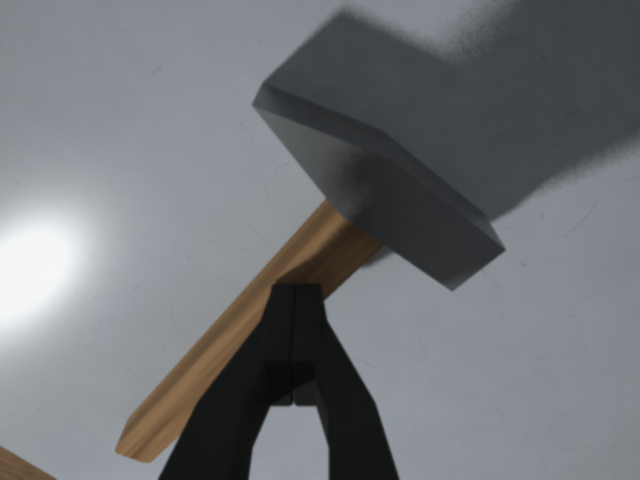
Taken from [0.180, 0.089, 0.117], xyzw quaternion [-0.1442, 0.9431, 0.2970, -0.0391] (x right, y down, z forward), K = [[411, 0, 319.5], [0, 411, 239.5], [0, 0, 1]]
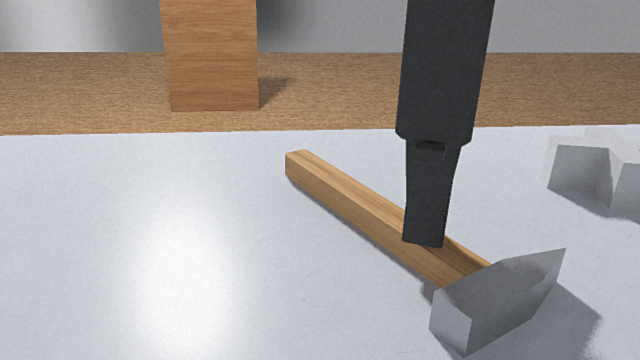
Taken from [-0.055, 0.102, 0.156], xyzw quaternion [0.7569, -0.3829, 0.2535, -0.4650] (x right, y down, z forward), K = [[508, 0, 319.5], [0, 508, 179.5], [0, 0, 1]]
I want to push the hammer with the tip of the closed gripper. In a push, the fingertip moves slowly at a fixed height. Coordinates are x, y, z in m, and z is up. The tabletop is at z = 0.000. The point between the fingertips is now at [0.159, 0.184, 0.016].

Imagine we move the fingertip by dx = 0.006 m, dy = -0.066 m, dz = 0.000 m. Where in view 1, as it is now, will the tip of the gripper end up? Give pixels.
[346, 113]

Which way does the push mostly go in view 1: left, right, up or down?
up

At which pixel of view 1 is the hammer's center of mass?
[367, 221]

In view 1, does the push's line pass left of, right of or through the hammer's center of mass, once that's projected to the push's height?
Left of it

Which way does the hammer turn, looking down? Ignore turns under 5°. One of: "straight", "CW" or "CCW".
CW

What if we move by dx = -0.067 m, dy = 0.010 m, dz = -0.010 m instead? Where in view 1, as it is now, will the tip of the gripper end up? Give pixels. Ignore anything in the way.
[456, 342]
